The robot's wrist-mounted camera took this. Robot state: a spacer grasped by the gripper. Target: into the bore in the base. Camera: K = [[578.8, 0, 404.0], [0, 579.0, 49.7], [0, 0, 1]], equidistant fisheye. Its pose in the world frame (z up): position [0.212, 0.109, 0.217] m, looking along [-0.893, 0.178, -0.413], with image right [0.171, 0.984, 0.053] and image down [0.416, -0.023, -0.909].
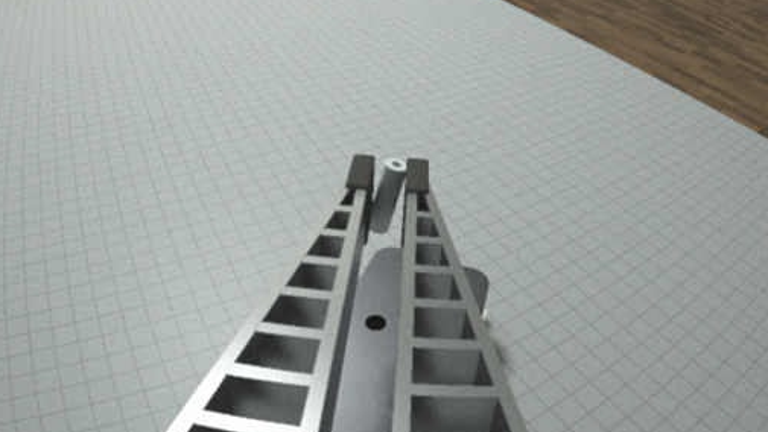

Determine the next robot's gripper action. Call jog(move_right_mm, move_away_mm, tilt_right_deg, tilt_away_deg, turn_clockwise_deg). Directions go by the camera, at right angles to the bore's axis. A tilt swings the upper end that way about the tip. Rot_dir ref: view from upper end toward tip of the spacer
jog(0.4, -4.9, -12, -6, 0)
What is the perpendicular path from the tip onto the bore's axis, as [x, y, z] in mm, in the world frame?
[4.9, -0.4, 0.0]
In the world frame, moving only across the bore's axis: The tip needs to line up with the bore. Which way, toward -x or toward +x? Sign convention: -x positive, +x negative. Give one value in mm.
-5
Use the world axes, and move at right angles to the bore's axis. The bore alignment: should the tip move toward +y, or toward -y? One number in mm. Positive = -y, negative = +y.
0
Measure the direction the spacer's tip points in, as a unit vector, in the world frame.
[0.07, -0.22, -0.97]
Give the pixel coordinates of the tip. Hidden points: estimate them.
(377, 227)
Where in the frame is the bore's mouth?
(375, 322)
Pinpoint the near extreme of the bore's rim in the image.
(375, 331)
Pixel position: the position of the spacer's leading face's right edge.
(388, 229)
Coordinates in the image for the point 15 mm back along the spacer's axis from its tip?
(390, 185)
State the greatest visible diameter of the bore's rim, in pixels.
22
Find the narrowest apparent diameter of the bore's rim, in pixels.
16
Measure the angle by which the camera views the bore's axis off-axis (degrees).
38
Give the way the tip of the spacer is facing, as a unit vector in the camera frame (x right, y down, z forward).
[-0.26, 0.92, 0.30]
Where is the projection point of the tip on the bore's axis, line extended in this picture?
(378, 238)
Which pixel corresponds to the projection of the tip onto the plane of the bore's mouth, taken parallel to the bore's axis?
(374, 311)
